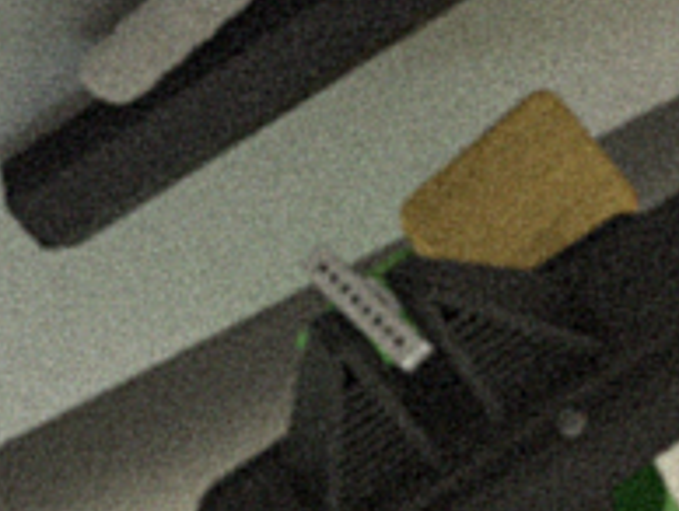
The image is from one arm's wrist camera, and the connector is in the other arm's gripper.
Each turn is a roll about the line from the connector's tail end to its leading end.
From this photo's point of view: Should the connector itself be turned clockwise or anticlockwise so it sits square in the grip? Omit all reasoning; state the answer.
clockwise
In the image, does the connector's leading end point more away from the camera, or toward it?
toward
